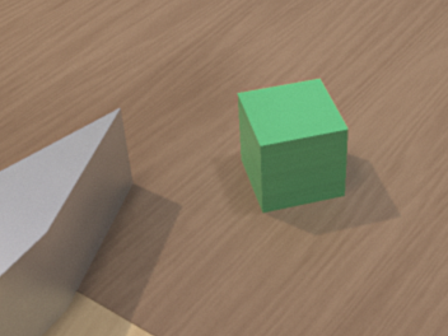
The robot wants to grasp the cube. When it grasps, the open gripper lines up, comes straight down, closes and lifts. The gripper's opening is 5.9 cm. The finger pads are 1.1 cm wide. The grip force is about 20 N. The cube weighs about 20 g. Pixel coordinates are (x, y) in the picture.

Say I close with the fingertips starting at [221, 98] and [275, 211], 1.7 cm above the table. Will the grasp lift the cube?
Yes
